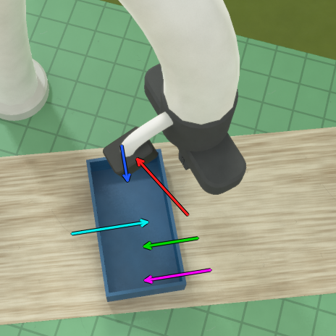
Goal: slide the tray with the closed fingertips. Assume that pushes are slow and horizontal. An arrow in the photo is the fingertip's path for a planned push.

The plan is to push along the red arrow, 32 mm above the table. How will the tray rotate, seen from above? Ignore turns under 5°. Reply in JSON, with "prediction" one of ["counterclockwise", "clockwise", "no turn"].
{"prediction": "counterclockwise"}
